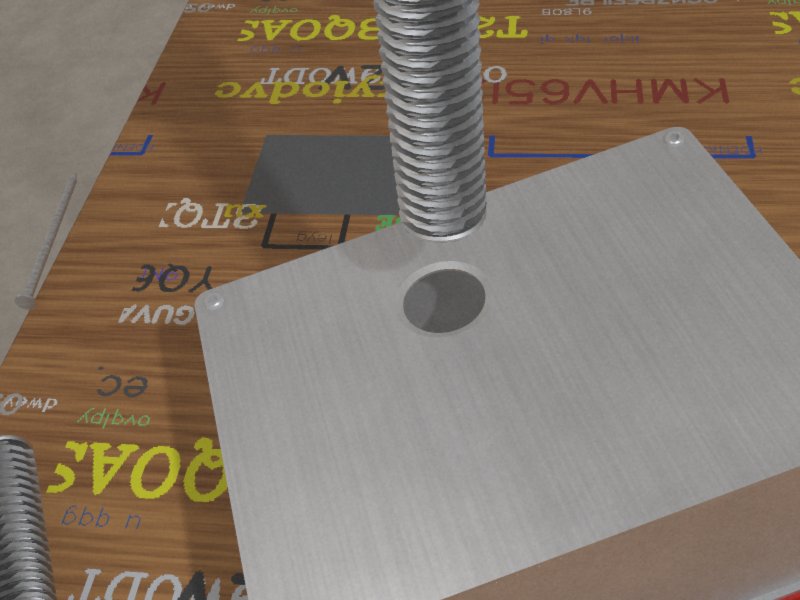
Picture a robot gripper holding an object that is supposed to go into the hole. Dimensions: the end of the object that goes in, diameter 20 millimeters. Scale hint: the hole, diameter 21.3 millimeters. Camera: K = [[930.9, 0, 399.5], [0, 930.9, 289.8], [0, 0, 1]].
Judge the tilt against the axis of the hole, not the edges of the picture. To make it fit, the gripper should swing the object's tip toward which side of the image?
Right

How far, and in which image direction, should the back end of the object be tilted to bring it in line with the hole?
7° to the left

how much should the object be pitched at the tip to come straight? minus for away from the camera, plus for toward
-6°

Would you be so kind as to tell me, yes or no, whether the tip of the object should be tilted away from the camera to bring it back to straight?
Yes

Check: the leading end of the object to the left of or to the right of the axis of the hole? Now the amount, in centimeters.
Right, 0.44 cm

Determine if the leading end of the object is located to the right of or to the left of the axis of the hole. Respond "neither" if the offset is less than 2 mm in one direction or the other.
Right

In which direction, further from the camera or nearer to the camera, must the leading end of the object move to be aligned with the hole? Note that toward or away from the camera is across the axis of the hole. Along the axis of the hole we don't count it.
Further
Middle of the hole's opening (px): (443, 298)
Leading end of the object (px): (443, 217)
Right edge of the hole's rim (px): (484, 288)
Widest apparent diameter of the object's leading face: 81 px
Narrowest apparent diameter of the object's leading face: 49 px
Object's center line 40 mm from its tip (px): (430, 54)
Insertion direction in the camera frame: [0.19, 0.65, 0.74]
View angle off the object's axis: 52 degrees
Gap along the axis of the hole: 3.34 cm
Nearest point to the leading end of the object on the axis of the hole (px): (420, 203)
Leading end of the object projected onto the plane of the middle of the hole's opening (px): (464, 311)
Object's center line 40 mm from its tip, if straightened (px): (410, 69)
